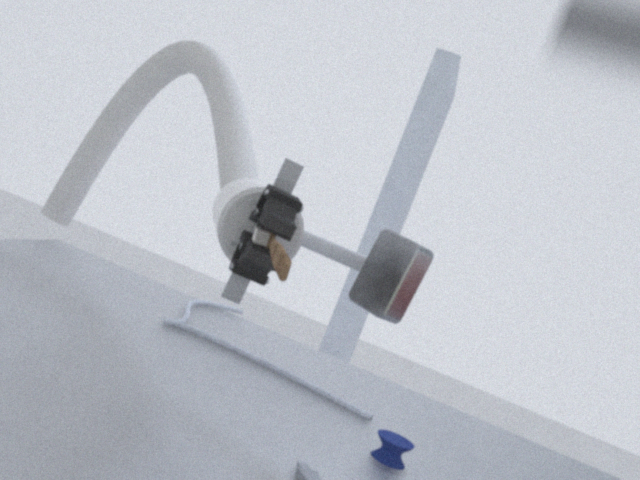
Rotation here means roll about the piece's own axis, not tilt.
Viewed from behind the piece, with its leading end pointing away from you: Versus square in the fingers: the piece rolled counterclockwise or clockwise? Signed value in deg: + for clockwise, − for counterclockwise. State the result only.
9

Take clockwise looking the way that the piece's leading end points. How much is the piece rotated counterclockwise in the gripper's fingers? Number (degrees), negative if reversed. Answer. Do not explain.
-9

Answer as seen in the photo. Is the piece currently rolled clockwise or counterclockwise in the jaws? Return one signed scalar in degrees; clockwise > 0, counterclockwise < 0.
-9

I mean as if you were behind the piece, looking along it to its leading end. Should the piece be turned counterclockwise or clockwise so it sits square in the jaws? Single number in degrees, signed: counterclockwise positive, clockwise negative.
9
